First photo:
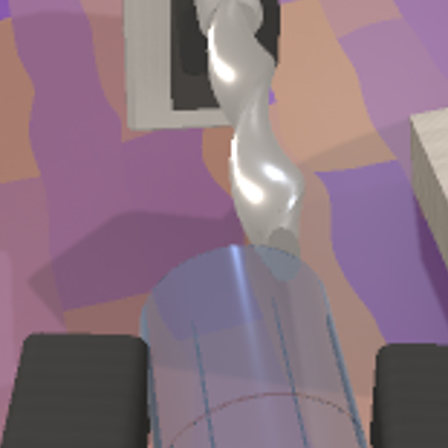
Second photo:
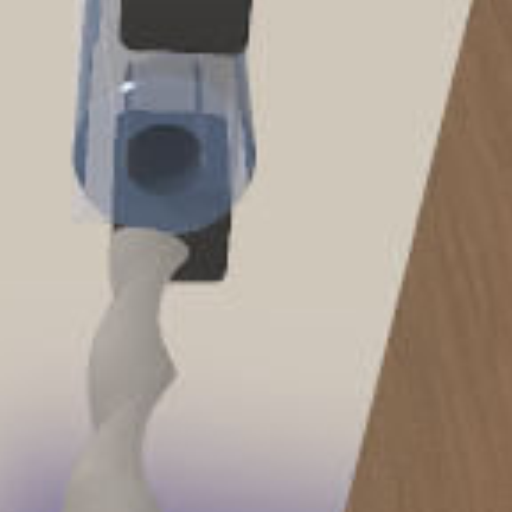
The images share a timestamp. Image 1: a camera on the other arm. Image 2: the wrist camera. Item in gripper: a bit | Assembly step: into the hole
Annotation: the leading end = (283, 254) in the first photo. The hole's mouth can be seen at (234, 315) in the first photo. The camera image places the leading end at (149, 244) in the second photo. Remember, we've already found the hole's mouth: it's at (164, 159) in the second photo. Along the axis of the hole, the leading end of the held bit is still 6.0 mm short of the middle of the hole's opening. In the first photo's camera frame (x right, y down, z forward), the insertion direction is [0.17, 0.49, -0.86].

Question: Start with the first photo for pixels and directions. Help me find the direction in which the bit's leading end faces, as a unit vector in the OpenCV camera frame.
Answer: [0.17, 0.55, -0.82]
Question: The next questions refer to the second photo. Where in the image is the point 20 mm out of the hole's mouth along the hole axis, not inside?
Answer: (166, 281)
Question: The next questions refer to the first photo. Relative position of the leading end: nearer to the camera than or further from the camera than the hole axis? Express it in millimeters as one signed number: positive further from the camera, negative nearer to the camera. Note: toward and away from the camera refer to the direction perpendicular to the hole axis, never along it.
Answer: -0.1
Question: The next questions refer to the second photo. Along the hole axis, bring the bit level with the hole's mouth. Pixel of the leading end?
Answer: (149, 209)
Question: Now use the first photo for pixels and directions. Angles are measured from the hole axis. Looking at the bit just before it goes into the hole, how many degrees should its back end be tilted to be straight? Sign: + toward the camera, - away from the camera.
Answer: -4.3°
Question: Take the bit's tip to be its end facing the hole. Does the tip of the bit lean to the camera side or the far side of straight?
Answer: It leans to the far side, by 4.3°.
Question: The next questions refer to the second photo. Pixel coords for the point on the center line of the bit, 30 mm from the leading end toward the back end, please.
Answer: (120, 456)
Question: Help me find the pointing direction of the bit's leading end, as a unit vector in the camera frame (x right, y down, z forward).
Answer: [0.10, -0.45, 0.89]
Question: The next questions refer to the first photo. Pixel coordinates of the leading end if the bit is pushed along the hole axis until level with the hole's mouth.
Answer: (294, 300)
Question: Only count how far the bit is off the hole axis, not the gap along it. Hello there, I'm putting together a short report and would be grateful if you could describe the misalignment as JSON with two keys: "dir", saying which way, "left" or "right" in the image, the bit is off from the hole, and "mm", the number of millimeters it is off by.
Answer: {"dir": "right", "mm": 5.6}
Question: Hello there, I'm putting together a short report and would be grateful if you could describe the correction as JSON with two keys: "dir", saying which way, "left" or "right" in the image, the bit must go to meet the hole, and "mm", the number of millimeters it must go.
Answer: {"dir": "left", "mm": 5.6}
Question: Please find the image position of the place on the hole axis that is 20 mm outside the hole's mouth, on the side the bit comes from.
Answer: (207, 174)
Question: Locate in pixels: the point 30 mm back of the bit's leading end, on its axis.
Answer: (239, 53)
